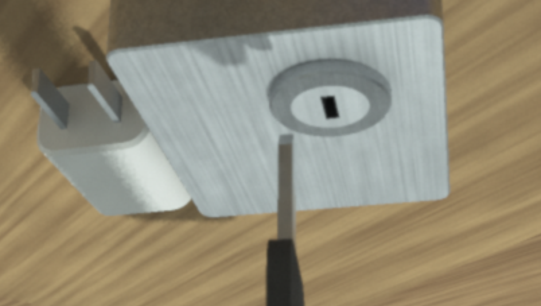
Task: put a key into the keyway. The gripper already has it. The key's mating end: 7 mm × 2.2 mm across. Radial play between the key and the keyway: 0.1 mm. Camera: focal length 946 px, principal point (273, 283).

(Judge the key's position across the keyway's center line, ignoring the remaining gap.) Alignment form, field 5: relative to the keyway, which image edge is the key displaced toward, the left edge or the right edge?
Left edge
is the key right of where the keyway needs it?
no
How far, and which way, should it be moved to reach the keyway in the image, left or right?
7 mm right
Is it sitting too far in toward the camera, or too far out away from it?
Too far in toward the camera
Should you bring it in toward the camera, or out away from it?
Out away from it
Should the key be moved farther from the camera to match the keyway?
Yes
